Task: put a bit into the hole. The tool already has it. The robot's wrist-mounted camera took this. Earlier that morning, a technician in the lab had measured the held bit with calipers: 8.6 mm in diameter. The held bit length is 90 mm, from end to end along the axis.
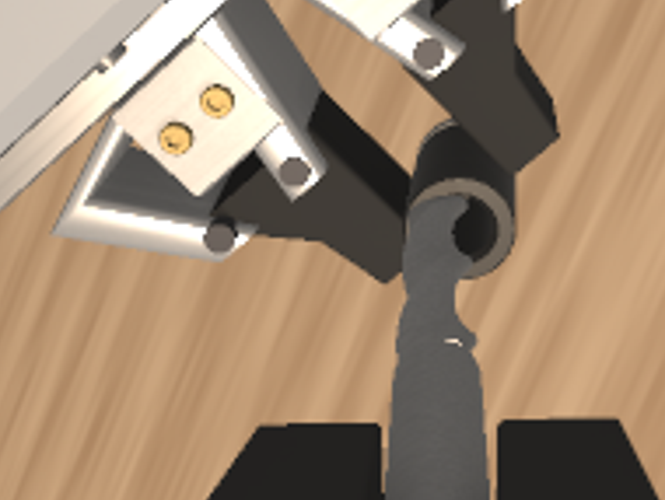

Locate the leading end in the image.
(437, 210)

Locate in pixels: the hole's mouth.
(459, 229)

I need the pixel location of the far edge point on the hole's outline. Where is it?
(456, 258)

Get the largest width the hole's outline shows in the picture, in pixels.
64 px

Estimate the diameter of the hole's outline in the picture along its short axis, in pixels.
59 px

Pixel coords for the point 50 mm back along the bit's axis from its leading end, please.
(437, 378)

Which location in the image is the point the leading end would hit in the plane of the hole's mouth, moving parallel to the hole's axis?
(437, 208)

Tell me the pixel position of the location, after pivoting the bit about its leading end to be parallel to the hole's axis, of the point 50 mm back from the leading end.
(410, 400)

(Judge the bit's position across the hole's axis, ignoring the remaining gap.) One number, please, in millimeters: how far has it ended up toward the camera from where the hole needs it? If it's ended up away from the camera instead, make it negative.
+2.7 mm

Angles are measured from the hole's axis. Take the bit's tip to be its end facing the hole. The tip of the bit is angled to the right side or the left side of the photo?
It is angled to the left side.

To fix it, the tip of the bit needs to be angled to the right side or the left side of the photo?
It needs to be angled to the right side.

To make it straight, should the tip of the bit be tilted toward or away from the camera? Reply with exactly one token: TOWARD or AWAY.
TOWARD

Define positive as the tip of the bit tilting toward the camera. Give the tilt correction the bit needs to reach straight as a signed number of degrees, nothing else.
3
